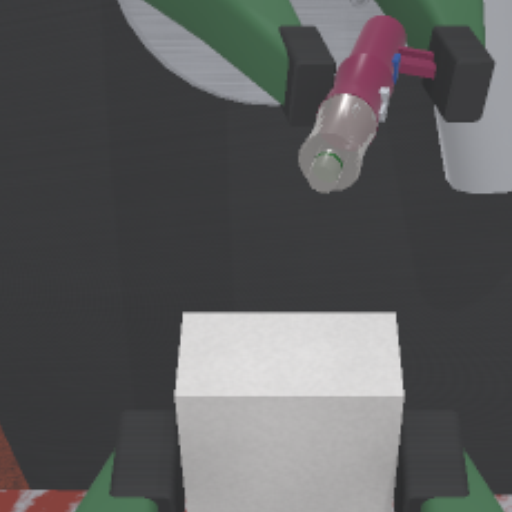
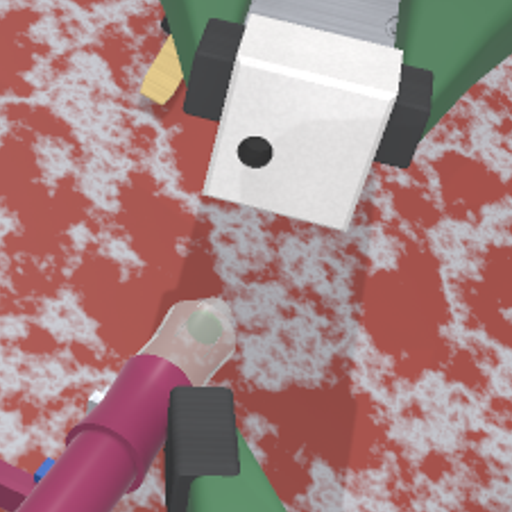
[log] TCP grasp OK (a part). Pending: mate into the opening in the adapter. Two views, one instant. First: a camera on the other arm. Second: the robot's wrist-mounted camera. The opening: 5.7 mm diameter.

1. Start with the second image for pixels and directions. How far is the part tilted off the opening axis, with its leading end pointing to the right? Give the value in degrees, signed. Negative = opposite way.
+14.4
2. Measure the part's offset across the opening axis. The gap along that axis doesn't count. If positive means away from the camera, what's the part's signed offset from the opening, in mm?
-3.4 mm
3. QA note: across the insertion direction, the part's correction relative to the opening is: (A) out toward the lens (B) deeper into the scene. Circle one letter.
B
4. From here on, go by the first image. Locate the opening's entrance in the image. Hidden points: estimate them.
[334, 399]
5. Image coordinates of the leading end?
[322, 179]
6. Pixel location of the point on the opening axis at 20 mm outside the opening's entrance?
[330, 305]
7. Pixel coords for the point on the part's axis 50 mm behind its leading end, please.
[382, 40]
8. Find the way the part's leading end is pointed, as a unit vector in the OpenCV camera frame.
[-0.25, 0.71, -0.65]
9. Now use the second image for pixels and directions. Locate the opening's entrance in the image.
[255, 152]
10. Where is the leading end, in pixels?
[216, 312]
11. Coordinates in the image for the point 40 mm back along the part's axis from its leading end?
[76, 496]
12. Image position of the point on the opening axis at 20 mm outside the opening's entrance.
[236, 218]
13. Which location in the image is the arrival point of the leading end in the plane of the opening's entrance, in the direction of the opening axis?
[264, 136]
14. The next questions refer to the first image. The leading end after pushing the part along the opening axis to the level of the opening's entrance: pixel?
[329, 381]
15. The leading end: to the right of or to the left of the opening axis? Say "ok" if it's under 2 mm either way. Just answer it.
ok
